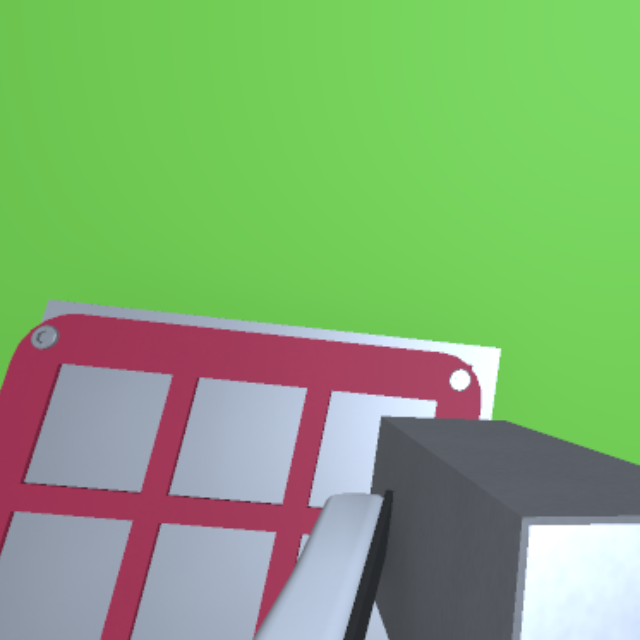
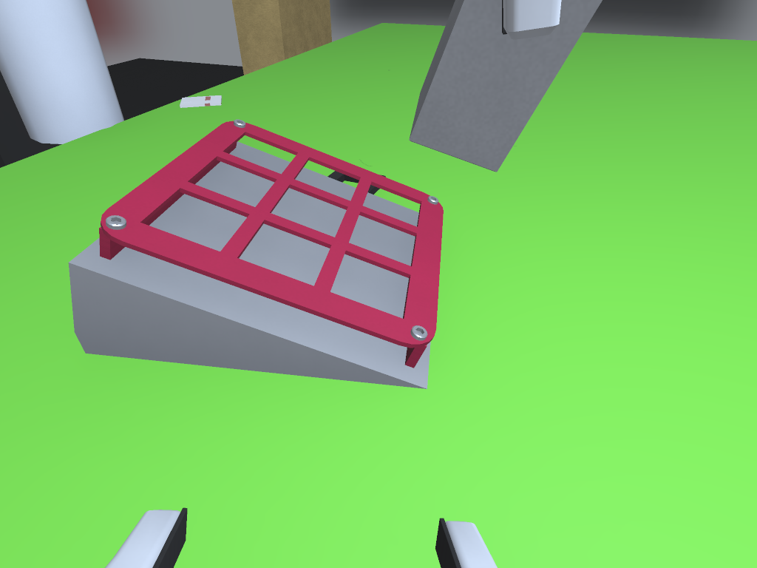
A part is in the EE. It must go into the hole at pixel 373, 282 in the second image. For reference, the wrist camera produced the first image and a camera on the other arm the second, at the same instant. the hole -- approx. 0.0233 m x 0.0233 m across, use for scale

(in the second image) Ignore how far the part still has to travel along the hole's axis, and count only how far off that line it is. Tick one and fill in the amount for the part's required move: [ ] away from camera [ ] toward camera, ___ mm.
Away from camera, 16.7 mm
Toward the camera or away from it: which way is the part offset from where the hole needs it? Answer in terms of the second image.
Toward
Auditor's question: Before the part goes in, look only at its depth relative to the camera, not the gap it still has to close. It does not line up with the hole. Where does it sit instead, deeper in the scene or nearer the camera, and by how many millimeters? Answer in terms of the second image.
Nearer the camera, 16.7 mm
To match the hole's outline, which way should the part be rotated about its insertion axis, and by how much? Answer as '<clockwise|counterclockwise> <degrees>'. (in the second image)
clockwise 3
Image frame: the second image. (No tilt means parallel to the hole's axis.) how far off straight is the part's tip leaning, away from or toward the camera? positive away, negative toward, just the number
+14°
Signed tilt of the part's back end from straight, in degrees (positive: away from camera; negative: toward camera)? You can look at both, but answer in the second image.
-14°
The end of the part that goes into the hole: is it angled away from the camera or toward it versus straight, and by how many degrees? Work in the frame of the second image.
Away from the camera, 14°
